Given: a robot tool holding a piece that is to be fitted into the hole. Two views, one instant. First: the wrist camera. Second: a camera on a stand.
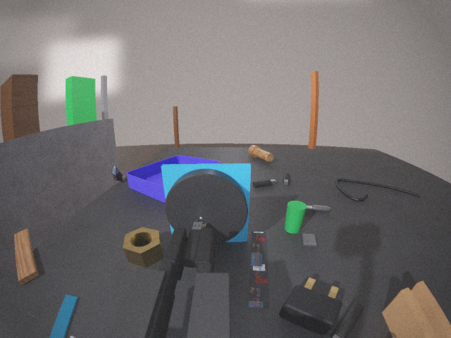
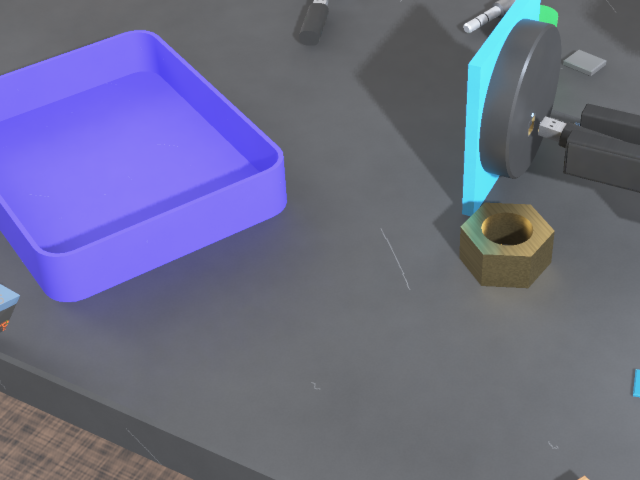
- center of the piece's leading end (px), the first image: (198, 224)
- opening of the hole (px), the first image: (201, 223)
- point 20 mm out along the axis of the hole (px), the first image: (198, 236)
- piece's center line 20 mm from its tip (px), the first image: (195, 239)
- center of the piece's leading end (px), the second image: (540, 126)
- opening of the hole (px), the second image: (531, 126)
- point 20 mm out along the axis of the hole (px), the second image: (569, 135)
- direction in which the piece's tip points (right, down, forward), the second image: [-0.88, -0.35, 0.33]
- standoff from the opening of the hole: 0.54 cm
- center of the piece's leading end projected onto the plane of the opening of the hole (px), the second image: (530, 123)
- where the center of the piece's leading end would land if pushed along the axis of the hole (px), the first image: (199, 221)
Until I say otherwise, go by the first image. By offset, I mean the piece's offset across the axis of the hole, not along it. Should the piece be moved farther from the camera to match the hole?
Yes
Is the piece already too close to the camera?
Yes
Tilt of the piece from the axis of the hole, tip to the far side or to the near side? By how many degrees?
near side, 5.6 degrees
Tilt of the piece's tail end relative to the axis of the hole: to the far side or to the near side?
far side
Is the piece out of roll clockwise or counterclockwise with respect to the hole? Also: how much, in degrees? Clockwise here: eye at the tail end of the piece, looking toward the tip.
Unclear from this view: probably between 5.0 degrees clockwise and 23.0 degrees counterclockwise. I'd look again from closer, or from another side.
